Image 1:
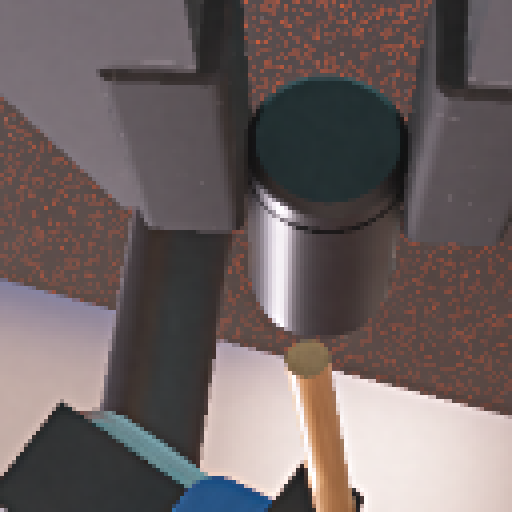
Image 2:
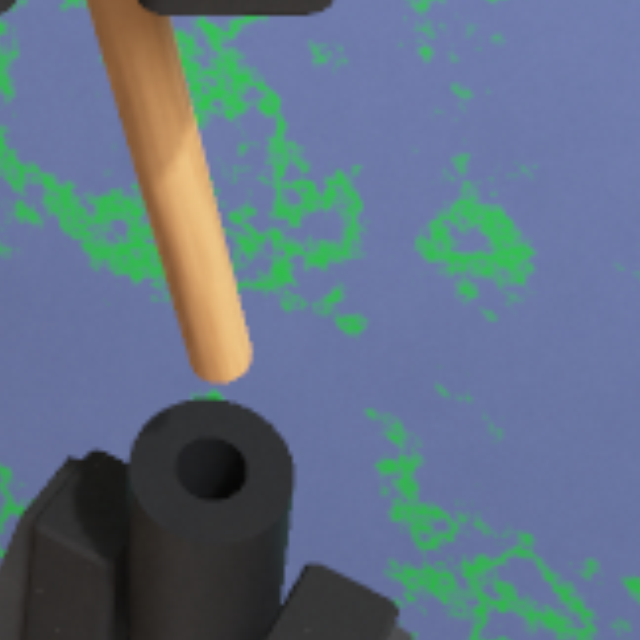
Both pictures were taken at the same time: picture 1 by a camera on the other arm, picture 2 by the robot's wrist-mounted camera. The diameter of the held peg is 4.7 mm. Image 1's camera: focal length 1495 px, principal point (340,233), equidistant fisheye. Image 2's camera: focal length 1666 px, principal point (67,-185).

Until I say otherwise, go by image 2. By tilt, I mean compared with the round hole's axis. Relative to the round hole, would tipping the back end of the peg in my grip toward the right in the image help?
Yes

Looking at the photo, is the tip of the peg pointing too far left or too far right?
It's pointing too far right.

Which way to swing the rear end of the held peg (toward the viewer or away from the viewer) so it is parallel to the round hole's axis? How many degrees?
6.2° away

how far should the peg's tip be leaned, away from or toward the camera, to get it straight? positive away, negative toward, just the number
-6.2°

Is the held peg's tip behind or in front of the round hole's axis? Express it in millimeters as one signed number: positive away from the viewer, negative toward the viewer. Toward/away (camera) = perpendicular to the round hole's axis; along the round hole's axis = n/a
-2.1
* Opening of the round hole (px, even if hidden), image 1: (321,271)
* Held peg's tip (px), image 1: (307,358)
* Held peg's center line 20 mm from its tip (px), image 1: (324,453)
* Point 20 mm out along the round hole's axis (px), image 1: (316,355)
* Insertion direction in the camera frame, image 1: [0.03, -0.46, -0.89]
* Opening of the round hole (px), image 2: (211,468)
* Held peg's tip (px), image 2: (220,355)
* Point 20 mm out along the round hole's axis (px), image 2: (221,303)
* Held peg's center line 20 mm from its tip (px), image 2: (175,185)
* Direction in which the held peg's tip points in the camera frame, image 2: [0.20, 0.76, 0.61]
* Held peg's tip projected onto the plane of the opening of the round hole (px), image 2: (211,491)
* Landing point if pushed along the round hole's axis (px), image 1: (309,289)
